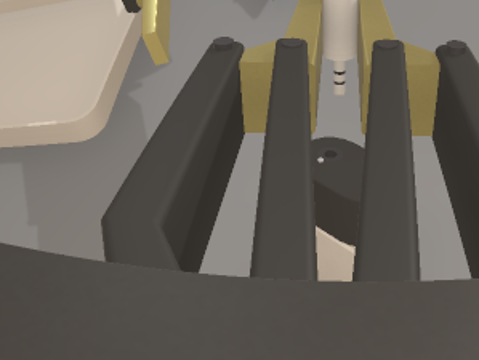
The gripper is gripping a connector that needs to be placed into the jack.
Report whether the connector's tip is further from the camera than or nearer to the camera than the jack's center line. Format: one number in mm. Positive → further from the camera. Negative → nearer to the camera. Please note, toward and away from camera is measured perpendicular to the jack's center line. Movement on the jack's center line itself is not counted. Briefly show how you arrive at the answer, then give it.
Tip at [339, 94], jack at [330, 154]
Gap along the axis ≈ 24.4 mm
Pushed straight in, it lands at [336, 157]
Its miss has a component of 2.5 px nearer to the camera
Scale that way ≈ 1.75 px/mm
Offset = 2.5 / 1.75 = 1.4 mm
Answer: -1.4
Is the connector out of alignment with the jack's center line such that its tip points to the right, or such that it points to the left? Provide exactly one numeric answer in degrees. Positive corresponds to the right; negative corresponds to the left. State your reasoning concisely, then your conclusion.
Tip at [339, 94]
20 mm back along its center line: [340, 35]
If it were straight, that would be at [341, 35]
The difference has a component of 1.5 px to the left
At about 3.37 px/mm, that's 1.5 / 3.37 = 0.4 mm
Its back end leans asin(0.4 / 20) = 1° that way, so its tip points to the right
Answer: +1
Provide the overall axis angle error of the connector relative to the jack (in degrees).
2
